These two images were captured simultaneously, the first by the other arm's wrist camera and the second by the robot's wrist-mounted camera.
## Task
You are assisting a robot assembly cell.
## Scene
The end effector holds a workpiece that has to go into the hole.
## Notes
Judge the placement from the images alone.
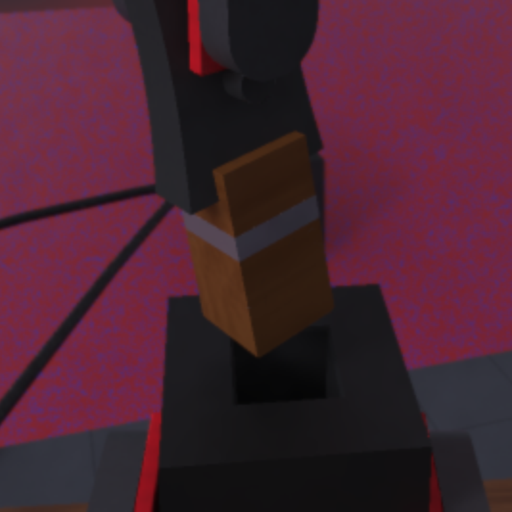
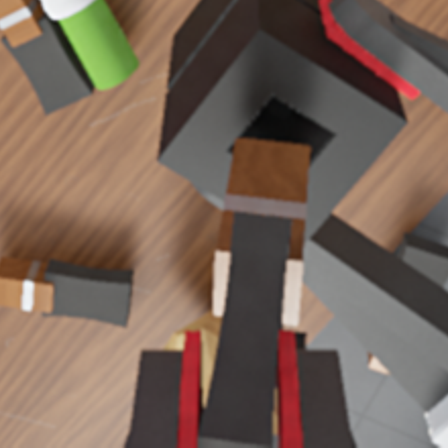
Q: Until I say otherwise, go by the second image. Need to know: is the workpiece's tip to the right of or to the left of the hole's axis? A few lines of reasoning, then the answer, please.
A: Tip at (271, 169), hole at (281, 142)
Gap along the axis ≈ 4.8 mm
Pushed straight in, it lands at (269, 147)
Its miss has a component of 12.1 px to the left
Scale that way ≈ 7.65 px/mm
Offset = 12.1 / 7.65 = 1.6 mm
=> left

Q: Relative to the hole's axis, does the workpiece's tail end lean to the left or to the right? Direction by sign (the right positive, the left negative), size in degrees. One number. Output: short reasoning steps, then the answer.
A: Tip at (271, 169)
30 mm back along its center line: (245, 386)
If it were straight, that would be at (283, 364)
The difference has a component of 39.4 px to the left
At about 10.4 px/mm, that's 39.4 / 10.4 = 3.8 mm
Its tail end leans asin(3.8 / 30) = 7° that way, so its tip points to the right
=> -7

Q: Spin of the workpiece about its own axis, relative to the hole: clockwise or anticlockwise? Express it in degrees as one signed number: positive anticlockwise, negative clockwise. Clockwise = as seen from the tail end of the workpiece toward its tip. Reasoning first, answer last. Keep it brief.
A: Across its tip, its midline runs from (236, 165) to (306, 173)
Matched to the hole, that would run from (242, 151) to (299, 187)
So it's rolled about 32° anticlockwise
=> 32

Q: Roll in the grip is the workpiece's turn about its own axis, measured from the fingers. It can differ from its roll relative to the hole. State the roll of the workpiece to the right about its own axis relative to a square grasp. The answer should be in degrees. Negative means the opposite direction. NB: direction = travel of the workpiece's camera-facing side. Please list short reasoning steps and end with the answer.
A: Across its tip, its midline runs from (236, 165) to (306, 173)
Square in the fingers, that would run from (236, 167) to (306, 172)
So it's rolled about 2° to the right
=> 2

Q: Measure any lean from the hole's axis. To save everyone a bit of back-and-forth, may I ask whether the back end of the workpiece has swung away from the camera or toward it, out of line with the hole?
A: Away

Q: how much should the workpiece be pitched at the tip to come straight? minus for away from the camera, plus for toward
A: -5°
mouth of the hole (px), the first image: (284, 362)
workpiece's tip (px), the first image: (268, 315)
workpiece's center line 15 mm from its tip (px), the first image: (242, 175)
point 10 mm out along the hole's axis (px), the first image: (283, 272)
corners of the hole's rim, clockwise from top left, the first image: (233, 333), (326, 327), (340, 394), (236, 402)
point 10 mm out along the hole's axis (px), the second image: (285, 191)
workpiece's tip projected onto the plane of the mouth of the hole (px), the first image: (269, 357)
